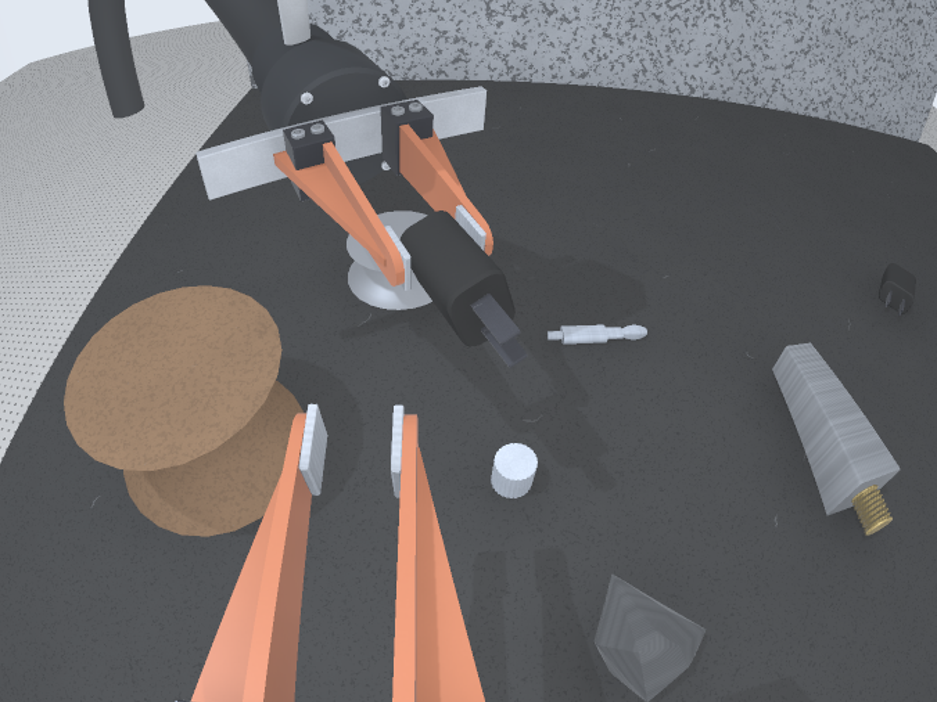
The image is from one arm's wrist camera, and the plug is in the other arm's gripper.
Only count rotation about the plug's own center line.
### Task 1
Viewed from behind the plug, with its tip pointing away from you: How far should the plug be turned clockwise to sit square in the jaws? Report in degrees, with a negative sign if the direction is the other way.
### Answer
-19

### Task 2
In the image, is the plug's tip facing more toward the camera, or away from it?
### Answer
Toward

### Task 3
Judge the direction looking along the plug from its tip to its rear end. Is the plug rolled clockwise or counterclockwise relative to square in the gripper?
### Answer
Counterclockwise

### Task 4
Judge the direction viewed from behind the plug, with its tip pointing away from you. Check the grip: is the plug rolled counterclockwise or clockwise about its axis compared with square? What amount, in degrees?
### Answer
Clockwise, 19°
